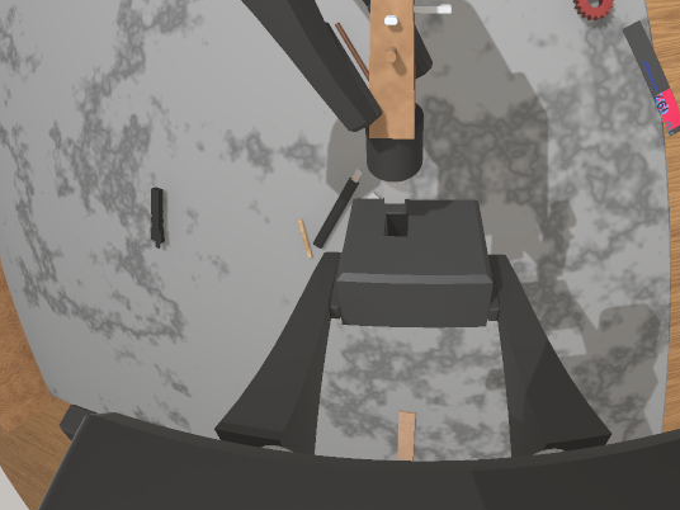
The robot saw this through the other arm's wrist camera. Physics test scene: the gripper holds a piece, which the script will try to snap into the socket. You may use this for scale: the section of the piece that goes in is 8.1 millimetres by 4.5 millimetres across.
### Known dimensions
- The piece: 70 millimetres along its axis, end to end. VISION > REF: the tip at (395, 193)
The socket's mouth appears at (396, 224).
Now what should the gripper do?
It's lined up and straight, so push it straight in.
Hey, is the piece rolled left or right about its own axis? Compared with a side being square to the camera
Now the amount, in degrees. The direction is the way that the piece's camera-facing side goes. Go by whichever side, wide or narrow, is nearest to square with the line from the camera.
3° left
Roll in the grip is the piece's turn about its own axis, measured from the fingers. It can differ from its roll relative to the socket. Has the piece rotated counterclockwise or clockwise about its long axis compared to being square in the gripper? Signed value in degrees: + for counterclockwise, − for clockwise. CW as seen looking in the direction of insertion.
21
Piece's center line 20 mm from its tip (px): (394, 114)
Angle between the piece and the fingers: 34°
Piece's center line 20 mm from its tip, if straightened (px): (394, 114)
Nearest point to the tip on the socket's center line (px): (396, 193)
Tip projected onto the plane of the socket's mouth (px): (395, 224)
